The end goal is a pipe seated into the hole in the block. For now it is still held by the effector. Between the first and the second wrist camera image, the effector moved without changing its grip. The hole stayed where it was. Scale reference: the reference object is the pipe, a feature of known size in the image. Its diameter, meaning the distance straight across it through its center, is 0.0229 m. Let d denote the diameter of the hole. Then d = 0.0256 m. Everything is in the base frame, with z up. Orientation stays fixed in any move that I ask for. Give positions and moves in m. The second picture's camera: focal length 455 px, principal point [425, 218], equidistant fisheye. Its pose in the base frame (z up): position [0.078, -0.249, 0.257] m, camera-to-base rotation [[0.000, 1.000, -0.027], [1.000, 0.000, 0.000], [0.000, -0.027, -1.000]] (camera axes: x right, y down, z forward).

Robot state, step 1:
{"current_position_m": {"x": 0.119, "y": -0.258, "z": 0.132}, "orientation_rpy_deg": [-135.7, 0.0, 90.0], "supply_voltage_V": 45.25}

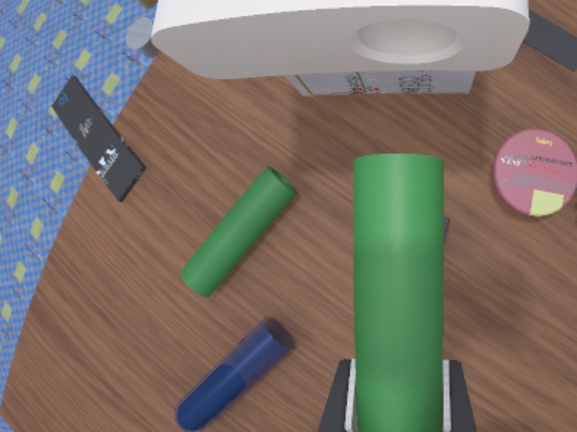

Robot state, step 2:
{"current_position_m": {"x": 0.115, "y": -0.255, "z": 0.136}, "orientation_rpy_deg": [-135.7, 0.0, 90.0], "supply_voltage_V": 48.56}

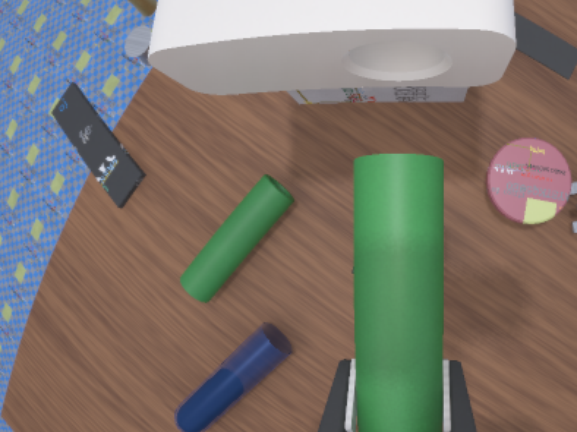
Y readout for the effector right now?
-0.255 m
